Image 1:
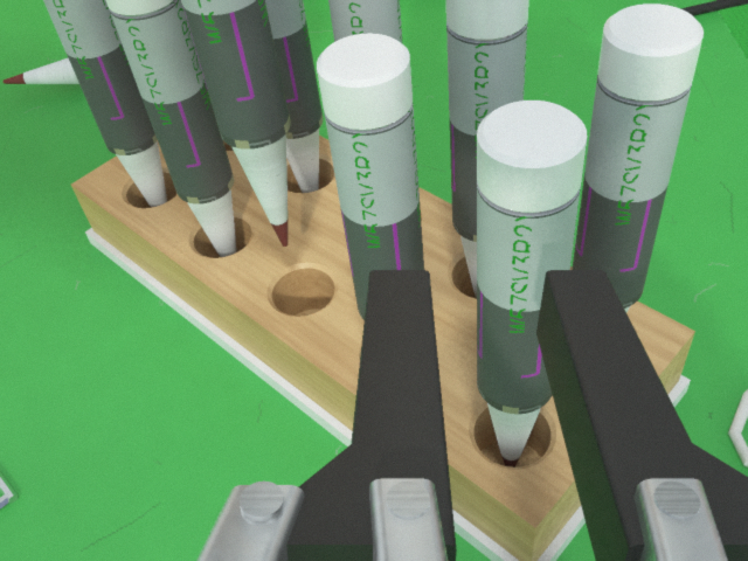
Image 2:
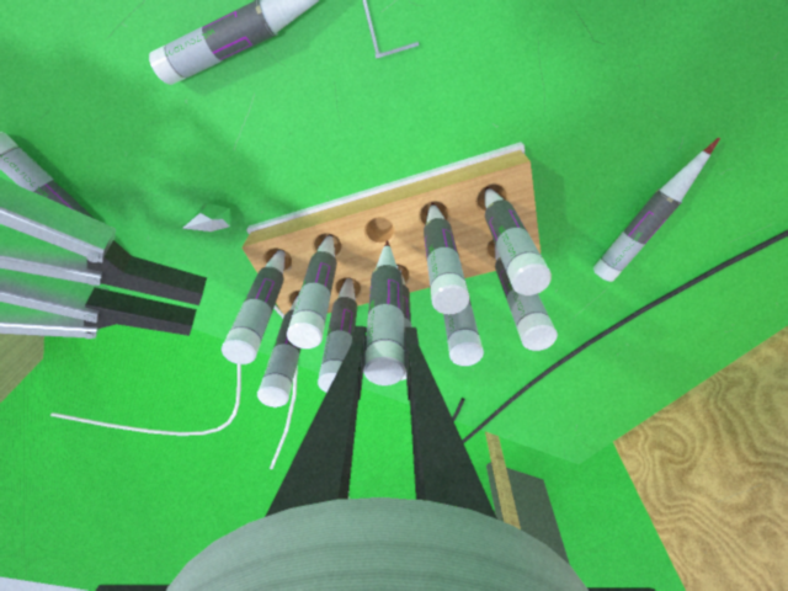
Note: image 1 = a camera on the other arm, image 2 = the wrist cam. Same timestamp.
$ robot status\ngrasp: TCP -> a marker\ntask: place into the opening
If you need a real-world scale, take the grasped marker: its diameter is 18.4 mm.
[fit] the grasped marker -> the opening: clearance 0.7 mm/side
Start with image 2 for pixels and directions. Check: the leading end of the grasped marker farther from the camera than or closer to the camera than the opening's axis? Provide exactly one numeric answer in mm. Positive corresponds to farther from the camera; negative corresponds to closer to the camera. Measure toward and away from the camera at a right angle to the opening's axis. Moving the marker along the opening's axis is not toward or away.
-0.7
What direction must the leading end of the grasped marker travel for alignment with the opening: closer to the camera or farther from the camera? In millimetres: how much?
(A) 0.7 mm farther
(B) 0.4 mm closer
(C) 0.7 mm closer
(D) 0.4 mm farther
A
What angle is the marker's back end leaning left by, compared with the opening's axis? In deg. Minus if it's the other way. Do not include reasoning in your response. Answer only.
0
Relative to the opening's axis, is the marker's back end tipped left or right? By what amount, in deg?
0 degrees
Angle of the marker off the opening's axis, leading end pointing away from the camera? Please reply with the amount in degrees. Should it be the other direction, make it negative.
0
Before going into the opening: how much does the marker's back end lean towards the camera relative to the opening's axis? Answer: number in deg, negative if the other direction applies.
0
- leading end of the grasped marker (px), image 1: (285, 244)
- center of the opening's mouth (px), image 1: (302, 288)
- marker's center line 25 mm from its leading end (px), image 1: (269, 180)
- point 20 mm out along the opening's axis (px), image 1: (291, 243)
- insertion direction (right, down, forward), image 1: [0.09, 0.67, 0.73]
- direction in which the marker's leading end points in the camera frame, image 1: [0.09, 0.67, 0.73]
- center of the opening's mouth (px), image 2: (379, 231)
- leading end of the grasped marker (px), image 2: (387, 241)
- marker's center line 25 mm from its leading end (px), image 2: (386, 261)
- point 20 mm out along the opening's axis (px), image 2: (379, 245)
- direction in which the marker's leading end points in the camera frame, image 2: [0.00, -0.60, 0.80]
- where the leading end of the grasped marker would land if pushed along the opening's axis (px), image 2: (387, 230)
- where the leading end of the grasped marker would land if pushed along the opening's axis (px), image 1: (293, 278)
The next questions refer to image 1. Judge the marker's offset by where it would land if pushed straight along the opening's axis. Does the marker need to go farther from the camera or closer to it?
Closer to the camera, by 5.1 mm.
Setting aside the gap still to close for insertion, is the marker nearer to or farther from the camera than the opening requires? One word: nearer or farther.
farther
